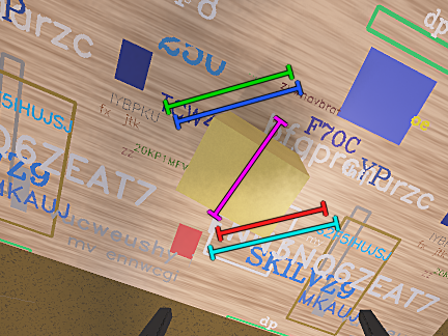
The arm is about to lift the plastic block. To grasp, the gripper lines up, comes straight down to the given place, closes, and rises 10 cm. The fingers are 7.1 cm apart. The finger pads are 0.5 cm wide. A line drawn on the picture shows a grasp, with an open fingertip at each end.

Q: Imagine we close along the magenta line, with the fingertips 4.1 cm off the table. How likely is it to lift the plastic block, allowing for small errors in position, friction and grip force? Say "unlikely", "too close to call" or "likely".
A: likely
